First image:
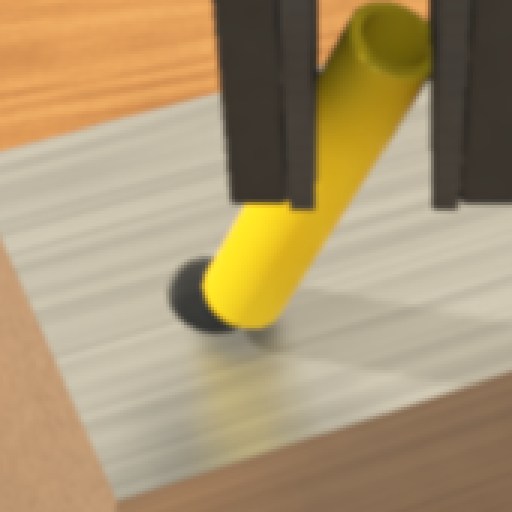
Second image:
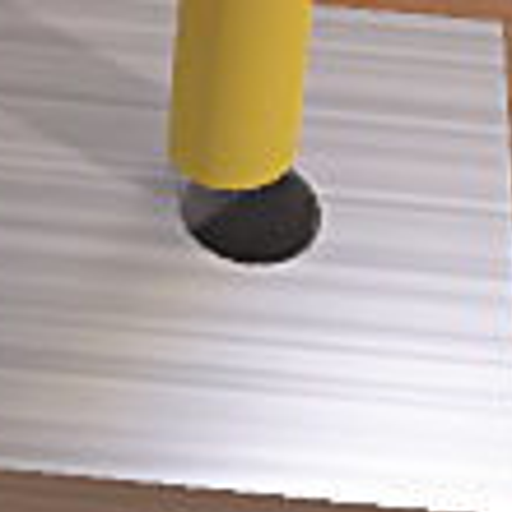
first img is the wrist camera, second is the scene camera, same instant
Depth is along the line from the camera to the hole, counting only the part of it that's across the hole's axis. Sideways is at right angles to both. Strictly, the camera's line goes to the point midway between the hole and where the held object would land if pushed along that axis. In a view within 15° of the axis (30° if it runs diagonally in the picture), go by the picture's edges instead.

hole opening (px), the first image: (213, 295)
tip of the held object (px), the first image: (244, 292)
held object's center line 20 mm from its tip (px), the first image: (335, 139)
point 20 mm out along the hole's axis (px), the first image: (242, 135)
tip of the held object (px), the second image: (232, 144)
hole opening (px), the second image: (248, 209)
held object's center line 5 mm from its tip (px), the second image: (238, 72)
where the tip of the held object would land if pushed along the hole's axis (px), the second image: (219, 176)
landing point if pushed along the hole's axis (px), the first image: (240, 310)
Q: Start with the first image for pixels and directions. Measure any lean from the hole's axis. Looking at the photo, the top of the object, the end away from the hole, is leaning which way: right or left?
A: right
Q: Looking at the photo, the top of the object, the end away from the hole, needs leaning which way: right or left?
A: left
